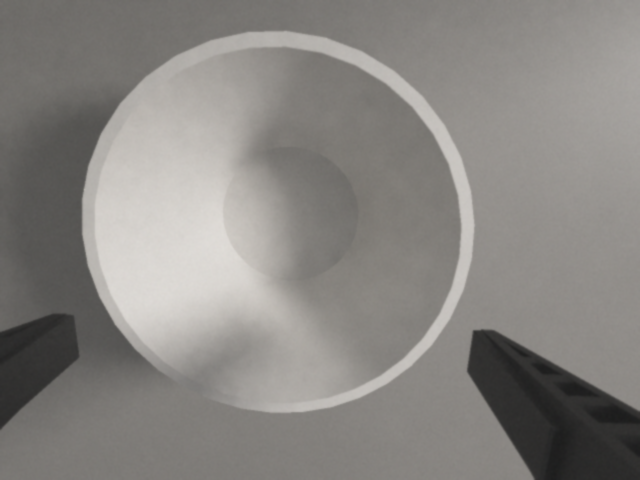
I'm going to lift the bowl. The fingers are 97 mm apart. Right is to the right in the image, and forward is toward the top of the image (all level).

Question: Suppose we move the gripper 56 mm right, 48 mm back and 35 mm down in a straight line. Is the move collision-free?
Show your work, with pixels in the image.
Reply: Path of the gripper's tip: (273, 343) to (443, 412)
Height above the table: 67 mm to 32 mm
After 45 mm, a finger hits the bowl at (221, 390).
Answer: No.
